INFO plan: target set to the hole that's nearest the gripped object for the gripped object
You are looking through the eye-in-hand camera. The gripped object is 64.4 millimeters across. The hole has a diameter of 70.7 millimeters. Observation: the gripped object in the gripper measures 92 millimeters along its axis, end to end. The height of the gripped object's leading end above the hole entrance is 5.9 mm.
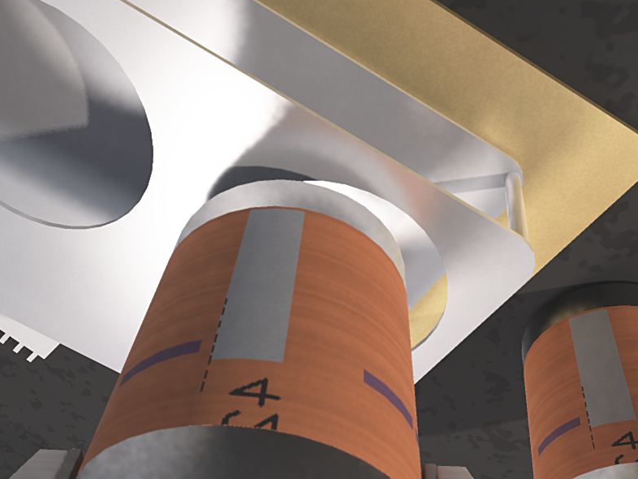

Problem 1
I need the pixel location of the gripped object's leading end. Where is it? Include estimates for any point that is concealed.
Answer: (289, 274)

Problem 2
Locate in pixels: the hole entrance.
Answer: (325, 285)

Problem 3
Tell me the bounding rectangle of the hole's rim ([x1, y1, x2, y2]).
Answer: [210, 181, 447, 368]

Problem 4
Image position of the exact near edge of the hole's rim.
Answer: (360, 189)

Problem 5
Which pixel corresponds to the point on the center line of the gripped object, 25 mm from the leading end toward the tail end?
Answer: (279, 339)

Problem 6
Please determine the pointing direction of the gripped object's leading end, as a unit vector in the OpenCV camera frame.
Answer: [0.06, -0.59, 0.80]

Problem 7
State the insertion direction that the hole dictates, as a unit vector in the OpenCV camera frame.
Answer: [0.20, -0.58, 0.79]

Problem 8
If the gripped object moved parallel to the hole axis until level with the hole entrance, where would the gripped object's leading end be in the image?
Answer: (294, 261)

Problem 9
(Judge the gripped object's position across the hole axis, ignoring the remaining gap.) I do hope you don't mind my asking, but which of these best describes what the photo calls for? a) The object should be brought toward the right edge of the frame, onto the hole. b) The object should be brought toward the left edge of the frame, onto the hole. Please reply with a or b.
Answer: a

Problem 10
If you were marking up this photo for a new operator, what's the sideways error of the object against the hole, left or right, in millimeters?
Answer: Left, 10.8 mm

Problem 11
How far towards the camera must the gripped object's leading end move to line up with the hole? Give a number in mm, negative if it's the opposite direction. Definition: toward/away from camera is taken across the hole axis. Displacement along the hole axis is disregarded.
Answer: -4.9

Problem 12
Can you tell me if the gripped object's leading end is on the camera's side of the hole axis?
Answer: yes

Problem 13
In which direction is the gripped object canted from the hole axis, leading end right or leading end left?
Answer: left

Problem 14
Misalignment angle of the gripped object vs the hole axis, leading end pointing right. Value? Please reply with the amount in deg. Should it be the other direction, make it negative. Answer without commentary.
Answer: -7.6
